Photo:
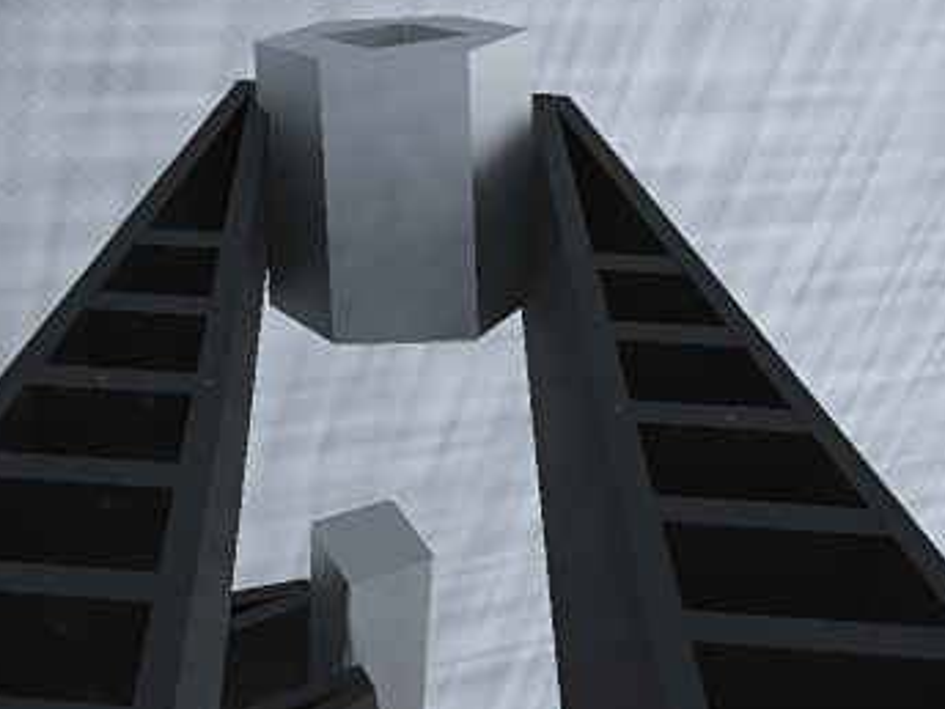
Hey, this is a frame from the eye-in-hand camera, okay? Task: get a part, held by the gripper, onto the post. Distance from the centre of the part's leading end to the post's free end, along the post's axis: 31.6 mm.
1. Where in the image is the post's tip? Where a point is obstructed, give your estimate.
[371, 540]
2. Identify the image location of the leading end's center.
[401, 303]
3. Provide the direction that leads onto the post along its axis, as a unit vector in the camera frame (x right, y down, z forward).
[0.01, 0.91, 0.43]
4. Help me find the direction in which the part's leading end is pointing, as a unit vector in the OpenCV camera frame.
[0.06, 0.98, 0.18]
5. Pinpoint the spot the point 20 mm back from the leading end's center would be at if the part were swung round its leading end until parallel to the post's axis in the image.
[411, 99]
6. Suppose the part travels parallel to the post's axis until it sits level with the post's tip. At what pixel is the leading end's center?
[389, 577]
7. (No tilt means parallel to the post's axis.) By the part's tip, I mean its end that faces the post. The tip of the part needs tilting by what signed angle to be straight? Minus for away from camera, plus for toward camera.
-14°
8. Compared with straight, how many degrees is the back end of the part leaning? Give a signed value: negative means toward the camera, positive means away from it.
+14°
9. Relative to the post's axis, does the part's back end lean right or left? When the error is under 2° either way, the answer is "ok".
left
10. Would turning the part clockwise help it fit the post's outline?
Yes.
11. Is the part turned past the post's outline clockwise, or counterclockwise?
counterclockwise
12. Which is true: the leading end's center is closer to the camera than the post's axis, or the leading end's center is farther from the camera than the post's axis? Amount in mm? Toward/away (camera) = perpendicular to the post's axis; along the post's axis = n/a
closer, 4.9 mm
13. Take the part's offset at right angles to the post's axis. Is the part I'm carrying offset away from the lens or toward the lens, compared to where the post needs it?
It's offset toward the lens.
